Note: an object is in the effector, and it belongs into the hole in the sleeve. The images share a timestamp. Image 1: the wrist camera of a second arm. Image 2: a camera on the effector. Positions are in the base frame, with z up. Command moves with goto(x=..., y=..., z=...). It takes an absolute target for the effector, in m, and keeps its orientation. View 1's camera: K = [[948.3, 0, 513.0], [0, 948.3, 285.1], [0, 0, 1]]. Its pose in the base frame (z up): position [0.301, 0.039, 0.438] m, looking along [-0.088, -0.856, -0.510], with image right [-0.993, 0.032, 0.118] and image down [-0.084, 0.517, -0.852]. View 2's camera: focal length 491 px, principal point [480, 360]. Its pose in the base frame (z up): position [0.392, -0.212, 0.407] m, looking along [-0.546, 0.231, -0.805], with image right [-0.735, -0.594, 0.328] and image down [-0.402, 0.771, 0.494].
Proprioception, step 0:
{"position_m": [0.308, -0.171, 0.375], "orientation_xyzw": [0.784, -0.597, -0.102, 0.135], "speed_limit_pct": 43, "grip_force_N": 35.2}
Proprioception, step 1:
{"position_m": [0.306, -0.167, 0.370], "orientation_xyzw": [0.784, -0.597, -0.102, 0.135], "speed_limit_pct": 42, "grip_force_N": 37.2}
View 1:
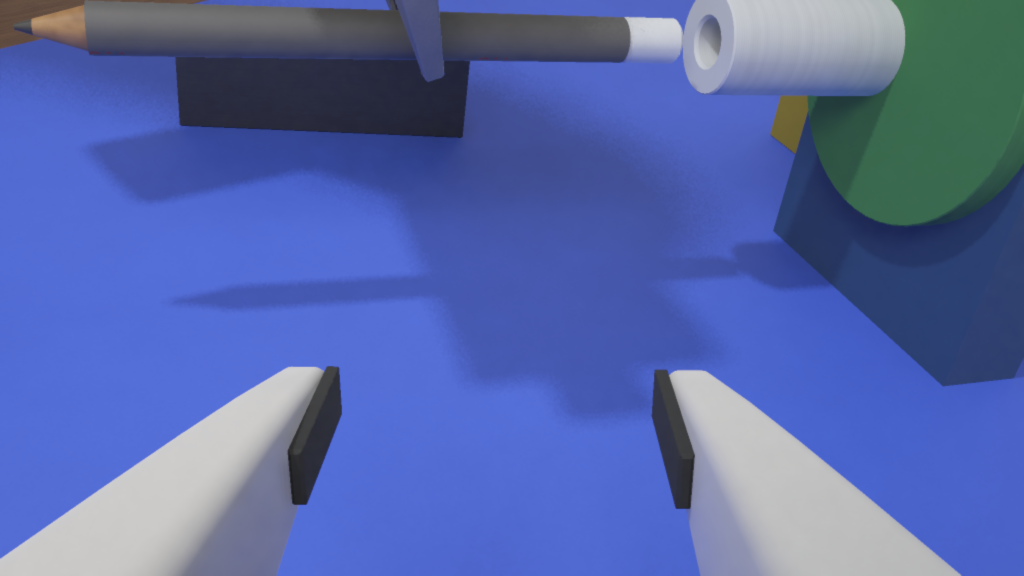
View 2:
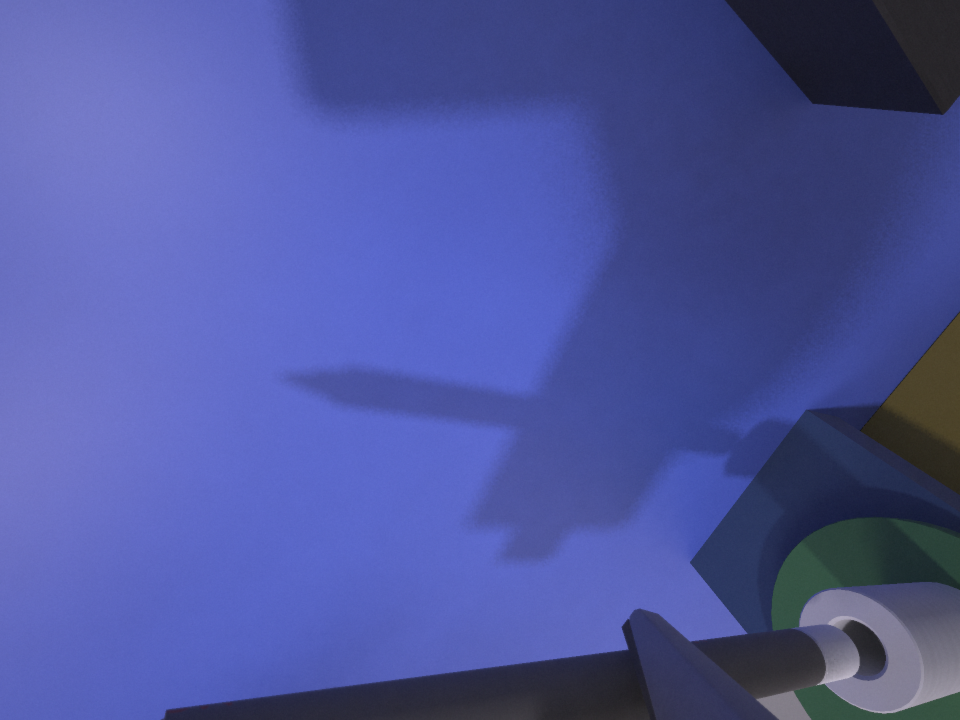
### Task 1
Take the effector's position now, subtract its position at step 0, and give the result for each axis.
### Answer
[-0.002, 0.004, -0.005]
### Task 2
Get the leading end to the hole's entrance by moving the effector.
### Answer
goto(x=0.298, y=-0.169, z=0.370)
